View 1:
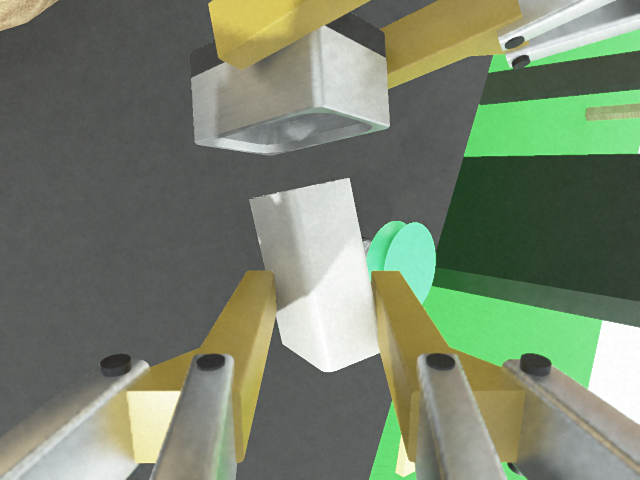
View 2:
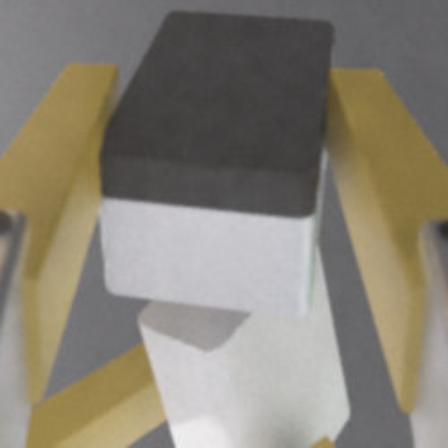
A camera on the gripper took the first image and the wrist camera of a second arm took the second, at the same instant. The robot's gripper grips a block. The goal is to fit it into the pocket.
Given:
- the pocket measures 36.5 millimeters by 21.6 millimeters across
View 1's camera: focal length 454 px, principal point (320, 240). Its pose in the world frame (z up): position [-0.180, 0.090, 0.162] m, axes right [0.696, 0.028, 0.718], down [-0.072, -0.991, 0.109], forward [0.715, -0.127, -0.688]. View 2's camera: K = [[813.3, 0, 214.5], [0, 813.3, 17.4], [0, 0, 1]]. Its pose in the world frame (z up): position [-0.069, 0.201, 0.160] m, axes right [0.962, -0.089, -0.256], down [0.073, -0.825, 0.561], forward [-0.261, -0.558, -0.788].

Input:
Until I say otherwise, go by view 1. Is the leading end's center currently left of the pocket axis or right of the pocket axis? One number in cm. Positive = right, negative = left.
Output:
0.1
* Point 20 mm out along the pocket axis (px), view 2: (231, 297)
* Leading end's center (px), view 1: (295, 189)
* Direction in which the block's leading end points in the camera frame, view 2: [-0.20, -0.91, -0.37]
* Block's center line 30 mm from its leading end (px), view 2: (262, 403)
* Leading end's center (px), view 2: (230, 273)
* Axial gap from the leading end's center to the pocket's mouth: 1.4 cm
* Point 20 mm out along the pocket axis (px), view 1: (294, 213)

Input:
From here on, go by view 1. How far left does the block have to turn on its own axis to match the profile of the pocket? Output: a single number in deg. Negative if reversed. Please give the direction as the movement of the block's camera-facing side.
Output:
-26

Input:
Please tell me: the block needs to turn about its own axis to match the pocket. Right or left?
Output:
Right
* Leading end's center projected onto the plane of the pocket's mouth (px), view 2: (229, 208)

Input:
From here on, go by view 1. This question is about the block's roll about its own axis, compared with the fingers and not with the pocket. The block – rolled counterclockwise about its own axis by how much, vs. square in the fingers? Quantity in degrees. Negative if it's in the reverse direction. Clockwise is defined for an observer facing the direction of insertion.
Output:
-25
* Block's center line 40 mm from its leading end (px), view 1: (326, 335)
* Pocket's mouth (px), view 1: (290, 136)
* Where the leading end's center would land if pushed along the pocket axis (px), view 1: (292, 135)

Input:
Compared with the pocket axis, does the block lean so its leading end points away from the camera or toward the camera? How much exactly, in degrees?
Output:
Toward, 7 degrees

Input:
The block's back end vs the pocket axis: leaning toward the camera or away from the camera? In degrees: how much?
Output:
Away, 7 degrees

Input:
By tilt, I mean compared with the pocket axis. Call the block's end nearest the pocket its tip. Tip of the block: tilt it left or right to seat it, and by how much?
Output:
Right by 9°

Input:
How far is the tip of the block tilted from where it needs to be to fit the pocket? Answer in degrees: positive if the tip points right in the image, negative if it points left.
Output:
-9°
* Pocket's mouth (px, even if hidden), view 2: (230, 205)
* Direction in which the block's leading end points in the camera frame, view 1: [-0.21, -0.97, -0.12]

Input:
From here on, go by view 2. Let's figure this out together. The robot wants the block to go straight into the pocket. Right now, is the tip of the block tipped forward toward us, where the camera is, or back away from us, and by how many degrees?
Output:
Back away from us, 4 degrees.

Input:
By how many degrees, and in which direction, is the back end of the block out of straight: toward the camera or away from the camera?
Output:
4°, toward the camera
